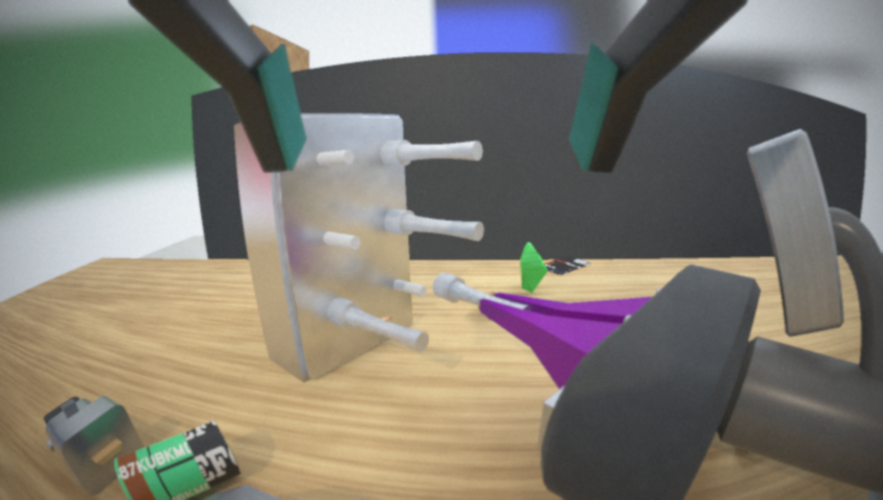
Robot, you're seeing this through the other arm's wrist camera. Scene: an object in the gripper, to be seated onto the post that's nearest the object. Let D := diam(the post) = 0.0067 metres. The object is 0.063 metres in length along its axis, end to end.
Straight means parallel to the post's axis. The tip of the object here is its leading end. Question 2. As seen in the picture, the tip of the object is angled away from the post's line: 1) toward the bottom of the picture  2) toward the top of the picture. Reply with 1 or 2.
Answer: 2

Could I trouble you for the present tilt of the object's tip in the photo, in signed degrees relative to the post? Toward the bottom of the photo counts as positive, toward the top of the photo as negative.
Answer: -5.6°

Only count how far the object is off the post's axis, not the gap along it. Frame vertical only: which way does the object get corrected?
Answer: Toward the bottom

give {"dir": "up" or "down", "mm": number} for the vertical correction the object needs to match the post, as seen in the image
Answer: {"dir": "down", "mm": 6.6}

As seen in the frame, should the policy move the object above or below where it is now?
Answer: Below

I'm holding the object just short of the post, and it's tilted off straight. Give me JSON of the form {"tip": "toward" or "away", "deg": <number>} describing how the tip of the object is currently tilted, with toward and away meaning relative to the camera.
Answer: {"tip": "away", "deg": 12.1}

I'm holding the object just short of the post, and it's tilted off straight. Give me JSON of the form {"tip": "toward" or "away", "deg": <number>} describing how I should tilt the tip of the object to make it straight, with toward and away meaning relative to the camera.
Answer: {"tip": "toward", "deg": 12.1}
